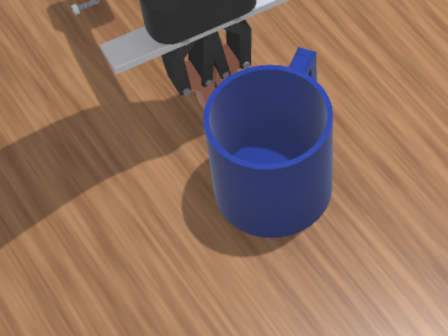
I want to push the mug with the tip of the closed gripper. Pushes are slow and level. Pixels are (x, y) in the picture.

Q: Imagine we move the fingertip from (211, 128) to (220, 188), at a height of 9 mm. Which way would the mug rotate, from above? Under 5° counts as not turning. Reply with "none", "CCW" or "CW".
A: CCW
